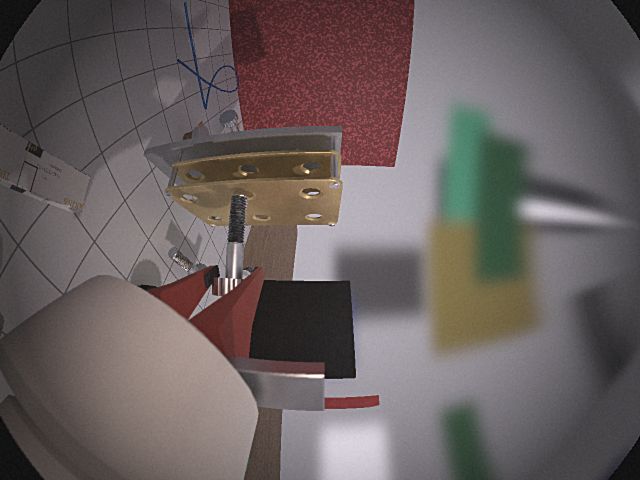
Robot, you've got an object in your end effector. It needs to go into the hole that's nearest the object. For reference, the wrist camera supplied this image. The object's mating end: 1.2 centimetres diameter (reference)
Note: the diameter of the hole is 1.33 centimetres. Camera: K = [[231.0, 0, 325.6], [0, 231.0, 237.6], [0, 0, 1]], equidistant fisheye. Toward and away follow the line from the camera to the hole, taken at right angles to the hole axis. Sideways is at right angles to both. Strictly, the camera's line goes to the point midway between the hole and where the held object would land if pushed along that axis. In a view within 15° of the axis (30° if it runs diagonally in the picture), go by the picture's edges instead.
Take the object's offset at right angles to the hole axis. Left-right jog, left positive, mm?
-3.4 mm

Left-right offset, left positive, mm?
3.4 mm

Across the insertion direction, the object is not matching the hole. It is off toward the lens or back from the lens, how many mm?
Toward the lens, 7.8 mm.

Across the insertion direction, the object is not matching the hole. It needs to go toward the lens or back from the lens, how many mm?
Back from the lens, 7.8 mm.

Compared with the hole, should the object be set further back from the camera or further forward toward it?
Further back

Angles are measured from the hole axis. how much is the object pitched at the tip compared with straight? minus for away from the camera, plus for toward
+3.7°

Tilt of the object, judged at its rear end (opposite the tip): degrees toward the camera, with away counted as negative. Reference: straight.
-3.7°

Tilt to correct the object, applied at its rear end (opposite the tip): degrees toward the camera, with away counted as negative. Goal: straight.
3.7°
